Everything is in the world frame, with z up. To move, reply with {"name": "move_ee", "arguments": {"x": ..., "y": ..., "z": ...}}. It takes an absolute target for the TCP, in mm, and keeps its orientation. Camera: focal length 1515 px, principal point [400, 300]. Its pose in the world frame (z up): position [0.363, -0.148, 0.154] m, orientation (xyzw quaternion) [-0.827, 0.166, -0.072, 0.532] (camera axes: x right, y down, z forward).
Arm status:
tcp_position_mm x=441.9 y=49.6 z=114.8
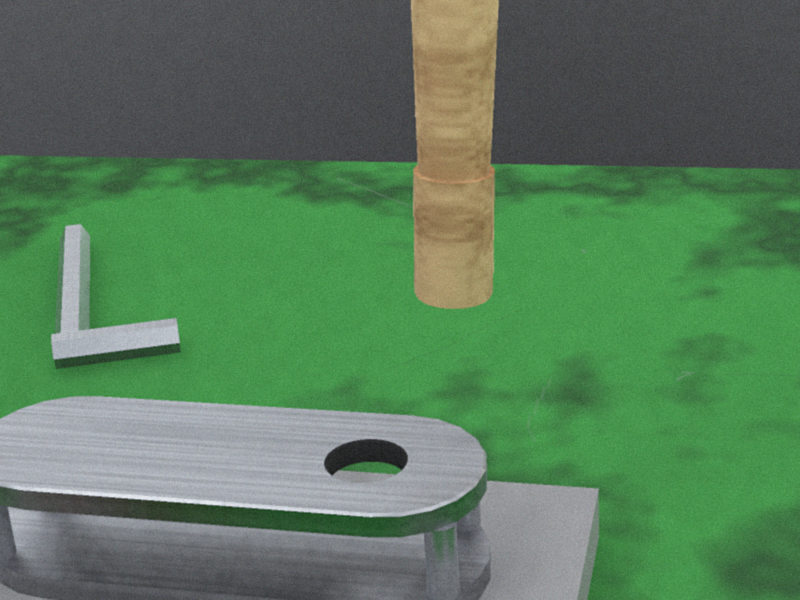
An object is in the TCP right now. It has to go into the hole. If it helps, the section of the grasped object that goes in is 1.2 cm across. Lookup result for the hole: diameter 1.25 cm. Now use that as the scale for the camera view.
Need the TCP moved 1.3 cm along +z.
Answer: {"name": "move_ee", "arguments": {"x": 441.9, "y": 49.6, "z": 127.8}}
